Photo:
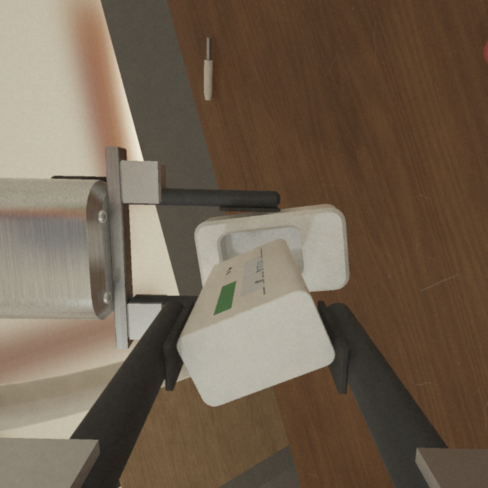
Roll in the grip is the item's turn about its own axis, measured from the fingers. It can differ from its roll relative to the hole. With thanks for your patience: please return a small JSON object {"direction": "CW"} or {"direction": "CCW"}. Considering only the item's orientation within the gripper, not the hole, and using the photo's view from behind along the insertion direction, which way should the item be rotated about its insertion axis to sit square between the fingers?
{"direction": "CW"}
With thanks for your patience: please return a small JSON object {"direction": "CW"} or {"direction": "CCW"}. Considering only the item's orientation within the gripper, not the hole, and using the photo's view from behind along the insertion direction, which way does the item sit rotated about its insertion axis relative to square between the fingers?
{"direction": "CCW"}
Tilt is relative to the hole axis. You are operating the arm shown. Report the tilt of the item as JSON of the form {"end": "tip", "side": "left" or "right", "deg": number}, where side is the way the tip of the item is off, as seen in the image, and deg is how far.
{"end": "tip", "side": "left", "deg": 5}
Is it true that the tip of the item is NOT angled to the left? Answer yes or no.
no
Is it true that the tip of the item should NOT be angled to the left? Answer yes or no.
yes
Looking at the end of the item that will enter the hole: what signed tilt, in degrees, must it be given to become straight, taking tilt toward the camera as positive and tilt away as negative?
3°
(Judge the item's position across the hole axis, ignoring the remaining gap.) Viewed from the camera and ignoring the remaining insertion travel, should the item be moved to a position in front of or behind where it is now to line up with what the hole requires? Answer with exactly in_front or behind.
in_front
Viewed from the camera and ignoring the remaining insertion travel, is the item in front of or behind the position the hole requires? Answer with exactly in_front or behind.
behind
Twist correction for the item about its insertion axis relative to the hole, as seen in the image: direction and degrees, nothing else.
clockwise 16°
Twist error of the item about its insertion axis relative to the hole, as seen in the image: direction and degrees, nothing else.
counterclockwise 16°
